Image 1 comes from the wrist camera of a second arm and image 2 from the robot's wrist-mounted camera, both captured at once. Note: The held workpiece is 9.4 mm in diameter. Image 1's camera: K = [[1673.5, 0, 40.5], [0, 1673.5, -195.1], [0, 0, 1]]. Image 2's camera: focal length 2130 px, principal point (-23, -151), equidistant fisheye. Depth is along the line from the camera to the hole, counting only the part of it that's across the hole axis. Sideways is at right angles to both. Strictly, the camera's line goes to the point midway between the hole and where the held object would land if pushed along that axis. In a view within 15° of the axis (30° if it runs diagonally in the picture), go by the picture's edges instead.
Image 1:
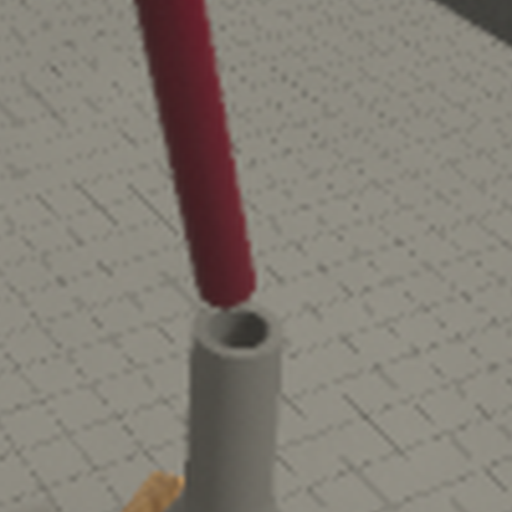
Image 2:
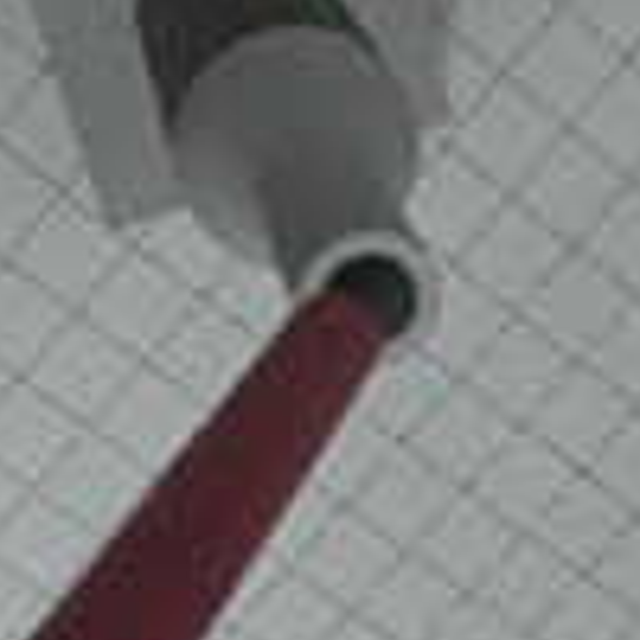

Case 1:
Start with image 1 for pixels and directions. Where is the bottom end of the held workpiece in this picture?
(226, 282)
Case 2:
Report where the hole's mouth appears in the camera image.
(238, 328)
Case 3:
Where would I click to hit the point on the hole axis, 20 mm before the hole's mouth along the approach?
(244, 220)
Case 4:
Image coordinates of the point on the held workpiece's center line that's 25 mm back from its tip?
(204, 177)
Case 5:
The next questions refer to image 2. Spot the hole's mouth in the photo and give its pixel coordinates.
(369, 301)
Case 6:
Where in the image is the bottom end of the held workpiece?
(333, 339)
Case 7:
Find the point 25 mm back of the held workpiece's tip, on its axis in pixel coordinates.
(270, 430)
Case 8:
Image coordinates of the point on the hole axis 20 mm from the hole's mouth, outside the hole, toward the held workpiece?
(405, 379)
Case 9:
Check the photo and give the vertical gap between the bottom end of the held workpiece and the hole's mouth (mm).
11.8
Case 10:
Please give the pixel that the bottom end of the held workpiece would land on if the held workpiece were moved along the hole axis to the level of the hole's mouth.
(315, 295)
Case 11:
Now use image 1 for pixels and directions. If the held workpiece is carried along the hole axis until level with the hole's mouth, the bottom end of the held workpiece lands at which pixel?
(222, 346)
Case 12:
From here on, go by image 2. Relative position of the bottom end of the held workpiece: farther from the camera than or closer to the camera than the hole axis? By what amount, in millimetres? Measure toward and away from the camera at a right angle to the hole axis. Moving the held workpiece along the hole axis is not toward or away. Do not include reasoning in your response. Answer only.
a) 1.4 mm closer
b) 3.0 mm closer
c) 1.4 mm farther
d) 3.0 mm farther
b
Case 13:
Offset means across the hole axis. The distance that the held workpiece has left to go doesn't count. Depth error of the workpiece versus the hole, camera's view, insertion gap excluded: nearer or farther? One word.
nearer
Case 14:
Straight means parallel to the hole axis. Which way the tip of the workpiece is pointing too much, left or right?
It points too much to the right.
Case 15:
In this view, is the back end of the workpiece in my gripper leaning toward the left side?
Yes
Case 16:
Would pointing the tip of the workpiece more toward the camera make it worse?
No
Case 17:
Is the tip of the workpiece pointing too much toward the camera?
No
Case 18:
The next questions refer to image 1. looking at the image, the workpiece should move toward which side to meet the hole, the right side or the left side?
the right side
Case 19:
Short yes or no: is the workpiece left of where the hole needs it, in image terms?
Yes
